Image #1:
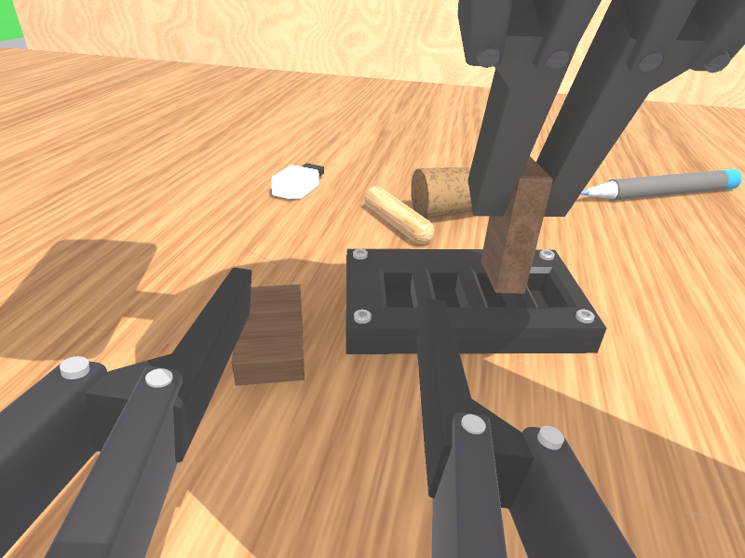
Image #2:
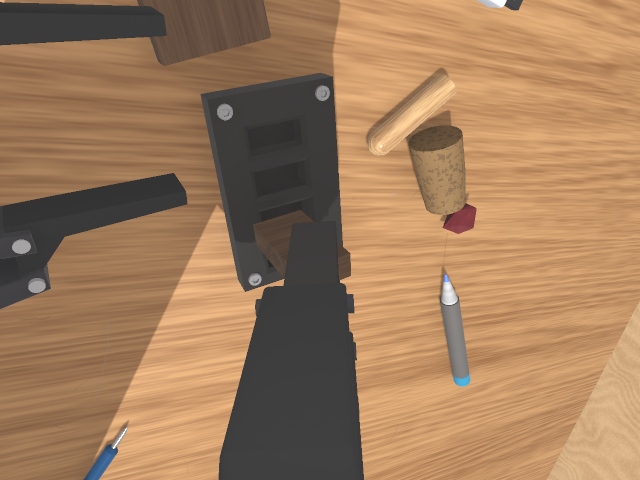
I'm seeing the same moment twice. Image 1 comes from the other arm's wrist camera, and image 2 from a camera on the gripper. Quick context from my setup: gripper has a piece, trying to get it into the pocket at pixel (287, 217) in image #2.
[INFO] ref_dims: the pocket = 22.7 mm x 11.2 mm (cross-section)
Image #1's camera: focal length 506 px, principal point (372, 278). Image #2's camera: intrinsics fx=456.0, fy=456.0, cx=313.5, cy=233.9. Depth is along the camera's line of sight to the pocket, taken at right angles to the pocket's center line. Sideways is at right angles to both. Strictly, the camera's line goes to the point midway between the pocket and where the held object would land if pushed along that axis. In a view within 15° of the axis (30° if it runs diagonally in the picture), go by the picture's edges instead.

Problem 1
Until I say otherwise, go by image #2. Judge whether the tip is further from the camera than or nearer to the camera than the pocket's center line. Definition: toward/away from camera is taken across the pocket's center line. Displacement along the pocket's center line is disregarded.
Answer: nearer

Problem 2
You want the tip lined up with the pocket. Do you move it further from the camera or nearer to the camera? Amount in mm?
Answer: further, 5.3 mm

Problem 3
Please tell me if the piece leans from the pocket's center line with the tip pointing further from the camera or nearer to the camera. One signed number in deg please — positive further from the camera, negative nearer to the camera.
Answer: -3

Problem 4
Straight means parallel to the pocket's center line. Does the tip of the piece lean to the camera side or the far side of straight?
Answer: It leans to the camera side, by 3°.

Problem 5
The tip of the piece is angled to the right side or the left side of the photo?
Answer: It is angled to the left side.

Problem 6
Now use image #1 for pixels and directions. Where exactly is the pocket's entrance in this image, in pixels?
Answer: (497, 285)

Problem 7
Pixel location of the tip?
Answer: (501, 277)

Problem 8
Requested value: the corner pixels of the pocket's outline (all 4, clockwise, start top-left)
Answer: (476, 269), (504, 269), (520, 304), (489, 304)

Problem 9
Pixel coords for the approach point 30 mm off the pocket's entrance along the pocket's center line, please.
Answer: (511, 213)

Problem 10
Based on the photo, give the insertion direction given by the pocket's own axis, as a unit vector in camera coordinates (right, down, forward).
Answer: [-0.03, 0.83, 0.56]

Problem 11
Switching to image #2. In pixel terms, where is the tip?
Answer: (278, 226)

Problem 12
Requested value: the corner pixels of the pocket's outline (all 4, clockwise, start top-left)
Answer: (261, 213), (309, 200), (311, 222), (264, 235)

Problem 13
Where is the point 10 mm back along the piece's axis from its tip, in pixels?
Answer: (288, 237)

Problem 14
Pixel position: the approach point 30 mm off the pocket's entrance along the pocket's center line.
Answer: (315, 248)

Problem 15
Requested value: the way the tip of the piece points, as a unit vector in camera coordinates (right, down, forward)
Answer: [-0.47, -0.43, 0.77]

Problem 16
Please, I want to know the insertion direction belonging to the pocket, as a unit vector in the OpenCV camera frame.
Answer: [-0.42, -0.42, 0.80]

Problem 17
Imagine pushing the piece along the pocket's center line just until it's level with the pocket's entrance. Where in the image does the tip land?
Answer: (271, 218)

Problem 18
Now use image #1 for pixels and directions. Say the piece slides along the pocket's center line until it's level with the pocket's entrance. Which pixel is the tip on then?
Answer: (497, 297)

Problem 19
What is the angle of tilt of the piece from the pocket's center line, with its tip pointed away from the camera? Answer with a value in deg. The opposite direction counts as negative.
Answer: -3
